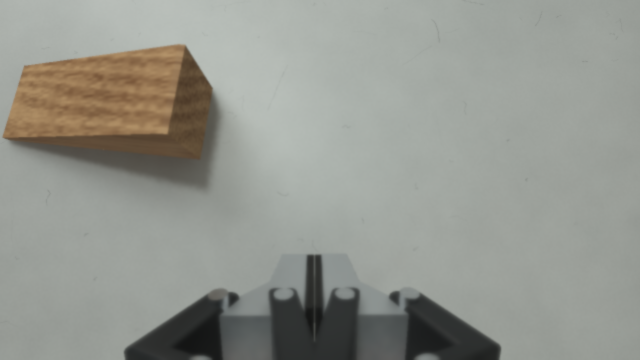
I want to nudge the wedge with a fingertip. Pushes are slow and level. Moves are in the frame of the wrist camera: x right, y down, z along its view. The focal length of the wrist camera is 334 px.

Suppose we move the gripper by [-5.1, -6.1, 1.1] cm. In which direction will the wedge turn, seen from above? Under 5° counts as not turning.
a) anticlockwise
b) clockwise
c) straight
a

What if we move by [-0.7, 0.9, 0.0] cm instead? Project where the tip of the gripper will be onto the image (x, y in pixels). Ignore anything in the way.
[291, 303]

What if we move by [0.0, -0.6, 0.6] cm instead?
[314, 251]
